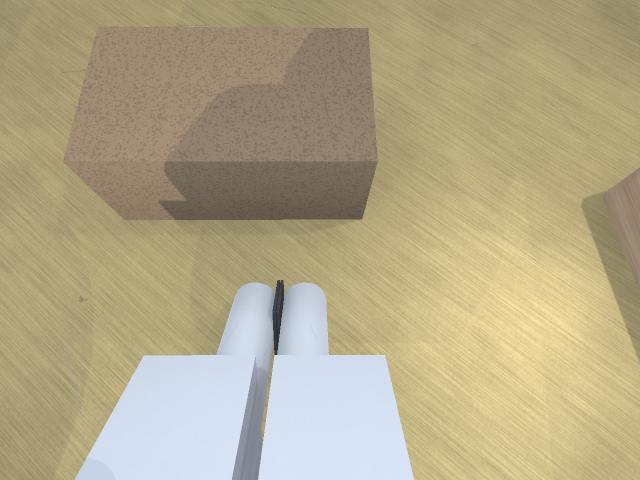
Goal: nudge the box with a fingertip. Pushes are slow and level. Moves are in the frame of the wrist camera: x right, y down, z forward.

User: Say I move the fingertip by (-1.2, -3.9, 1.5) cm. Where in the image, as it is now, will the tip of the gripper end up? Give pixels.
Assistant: (252, 181)

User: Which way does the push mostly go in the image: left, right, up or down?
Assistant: up

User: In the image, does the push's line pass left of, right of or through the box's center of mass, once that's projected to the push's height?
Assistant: Through it

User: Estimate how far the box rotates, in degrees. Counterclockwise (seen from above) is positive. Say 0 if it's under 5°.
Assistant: 0

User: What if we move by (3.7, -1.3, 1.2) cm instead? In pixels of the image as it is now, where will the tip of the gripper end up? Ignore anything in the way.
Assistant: (393, 257)

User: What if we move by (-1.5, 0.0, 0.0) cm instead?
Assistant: (234, 301)

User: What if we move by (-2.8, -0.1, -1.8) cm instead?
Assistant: (169, 307)
